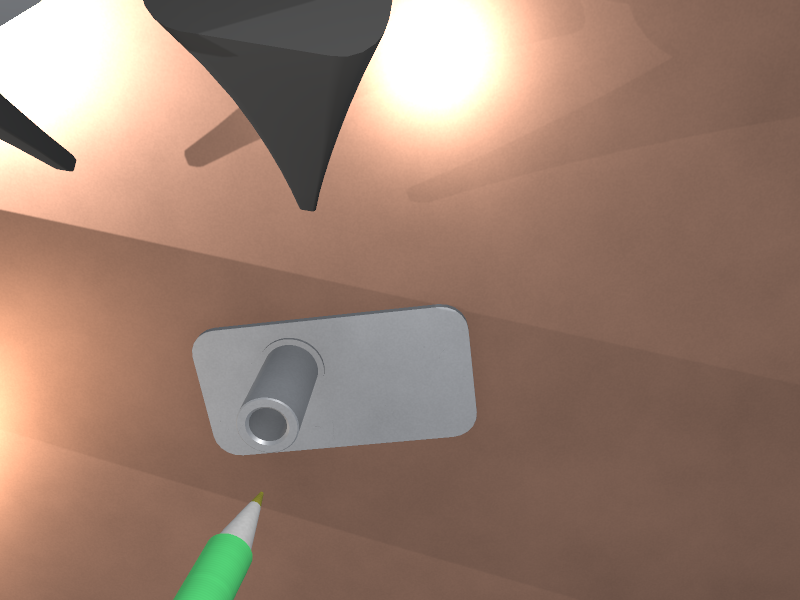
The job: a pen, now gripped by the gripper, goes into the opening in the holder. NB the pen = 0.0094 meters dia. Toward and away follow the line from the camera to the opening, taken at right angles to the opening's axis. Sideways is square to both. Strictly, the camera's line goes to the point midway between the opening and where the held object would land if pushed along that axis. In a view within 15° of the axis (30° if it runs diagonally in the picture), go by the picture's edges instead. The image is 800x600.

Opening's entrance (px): (267,426)
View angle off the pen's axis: 42°
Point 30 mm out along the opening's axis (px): (239,493)
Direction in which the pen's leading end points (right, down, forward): [0.15, -0.36, 0.92]
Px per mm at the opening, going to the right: 3.6
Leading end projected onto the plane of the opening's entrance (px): (297,397)
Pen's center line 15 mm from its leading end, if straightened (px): (243,541)
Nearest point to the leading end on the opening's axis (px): (224,527)

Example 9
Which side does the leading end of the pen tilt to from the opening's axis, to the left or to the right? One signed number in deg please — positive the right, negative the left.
+6

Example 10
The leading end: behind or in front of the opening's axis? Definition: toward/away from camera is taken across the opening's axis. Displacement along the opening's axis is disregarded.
In front

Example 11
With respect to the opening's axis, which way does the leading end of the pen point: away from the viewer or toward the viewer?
Toward
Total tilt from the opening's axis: 6°
